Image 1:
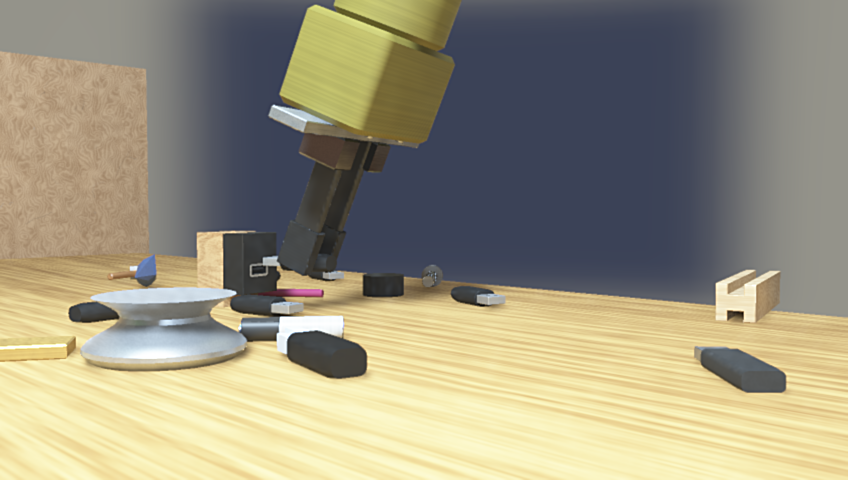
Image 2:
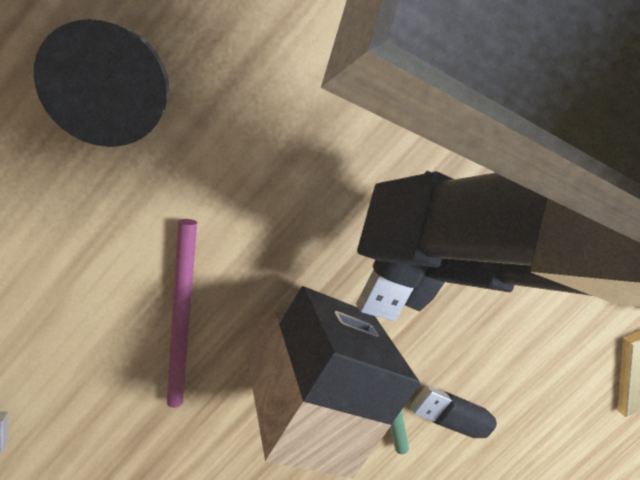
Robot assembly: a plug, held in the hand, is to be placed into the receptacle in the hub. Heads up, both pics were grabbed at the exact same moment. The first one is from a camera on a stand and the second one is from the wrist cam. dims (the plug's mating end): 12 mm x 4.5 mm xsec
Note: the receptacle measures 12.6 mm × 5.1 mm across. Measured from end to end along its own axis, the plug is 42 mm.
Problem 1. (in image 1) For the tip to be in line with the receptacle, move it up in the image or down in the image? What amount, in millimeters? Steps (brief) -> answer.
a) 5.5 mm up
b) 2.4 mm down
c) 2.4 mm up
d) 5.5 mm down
Tip at (269, 260), receptacle at (258, 269)
Gap along the axis ≈ 7.5 mm
Pushed straight in, it lands at (259, 260)
Its miss has a component of 9.4 px up in the image
Scale that way ≈ 1.72 px/mm
Offset = 9.4 / 1.72 = 5.5 mm
=> d
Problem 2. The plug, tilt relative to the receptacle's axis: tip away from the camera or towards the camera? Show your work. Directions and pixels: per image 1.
If it were straight, the plug would be seen about 48° from end-on
It's seen about 54° from end-on
Its rear end leans 54 - 48 = 6° away from the camera, so its tip points towards the camera
=> Towards
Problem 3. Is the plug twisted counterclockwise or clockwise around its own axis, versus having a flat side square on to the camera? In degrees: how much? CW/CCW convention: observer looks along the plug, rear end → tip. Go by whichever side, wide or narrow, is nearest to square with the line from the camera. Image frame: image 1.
5° counterclockwise
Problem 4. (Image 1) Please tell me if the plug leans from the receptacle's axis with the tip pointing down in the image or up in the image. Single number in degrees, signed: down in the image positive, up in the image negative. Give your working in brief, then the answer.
Tip at (269, 260)
30 mm back along its center line: (313, 262)
If it were straight, that would be at (309, 262)
The difference has a component of 0.5 px up in the image
At about 1.79 px/mm, that's 0.5 / 1.79 = 0.3 mm
Its rear end leans asin(0.3 / 30) = 1° that way, so its tip points down in the image
=> +1
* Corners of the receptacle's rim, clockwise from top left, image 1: (251, 266), (266, 264), (266, 273), (251, 275)
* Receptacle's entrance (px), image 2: (356, 323)
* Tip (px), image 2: (375, 313)
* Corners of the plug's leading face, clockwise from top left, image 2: (355, 304), (389, 313), (395, 321), (360, 312)
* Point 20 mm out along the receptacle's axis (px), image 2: (391, 269)
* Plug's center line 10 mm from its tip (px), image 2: (390, 283)
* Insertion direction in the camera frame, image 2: [-0.49, 0.84, 0.22]
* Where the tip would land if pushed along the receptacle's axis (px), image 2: (361, 333)
